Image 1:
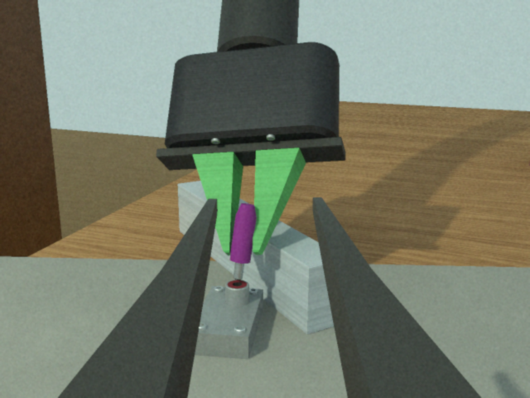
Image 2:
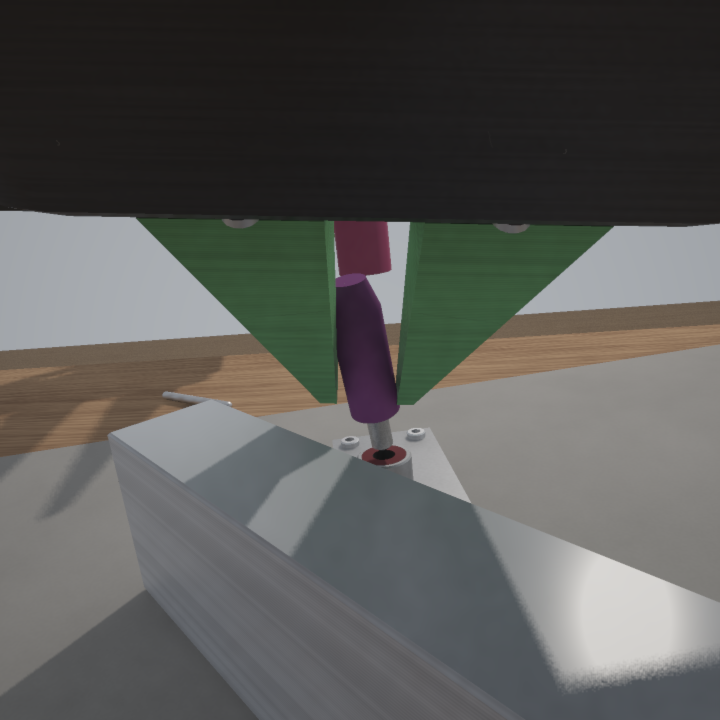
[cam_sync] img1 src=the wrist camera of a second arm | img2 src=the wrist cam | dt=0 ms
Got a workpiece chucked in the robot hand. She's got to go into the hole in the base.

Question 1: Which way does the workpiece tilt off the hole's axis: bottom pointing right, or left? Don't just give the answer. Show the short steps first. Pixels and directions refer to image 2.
Bottom at (382, 445)
30 mm back along its center line: (360, 339)
If it were straight, that would be at (371, 329)
The difference has a component of 12.1 px left
At about 4.32 px/mm, that's 12.1 / 4.32 = 2.8 mm
Its rear end leans asin(2.8 / 30) = 5° that way, so its bottom points right
Answer: right
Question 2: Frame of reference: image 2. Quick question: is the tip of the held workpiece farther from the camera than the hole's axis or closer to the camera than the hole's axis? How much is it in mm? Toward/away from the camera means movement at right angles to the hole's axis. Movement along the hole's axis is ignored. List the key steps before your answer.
Image 2: bottom at (382, 445), hole at (383, 454)
Image 1: bottom at (237, 279), hole at (237, 284)
Let g be the gap along the axis, d the offset away from image 2's camera, and s the offset to the right in image 2
s ≈ 0.0 mm
In image 2 it looks 2.3 mm out along the axis: 0.9 g + 0.43 d = 2.3
In image 1 it looks 2.9 mm out along the axis: 0.9 g - 0.41 d + 0.11 s = 2.9
Solving: g = 2.9 mm, d = -0.7 mm
Answer: closer, 0.7 mm
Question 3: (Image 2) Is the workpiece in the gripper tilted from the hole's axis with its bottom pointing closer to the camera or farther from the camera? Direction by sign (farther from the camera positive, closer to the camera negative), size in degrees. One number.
11
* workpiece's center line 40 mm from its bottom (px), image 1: (246, 211)
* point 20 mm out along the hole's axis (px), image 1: (236, 252)
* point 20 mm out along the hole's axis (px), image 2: (376, 380)
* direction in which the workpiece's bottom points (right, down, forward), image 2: [0.19, 0.87, 0.45]
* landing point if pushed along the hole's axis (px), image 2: (383, 456)
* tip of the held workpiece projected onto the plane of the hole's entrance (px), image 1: (237, 283)
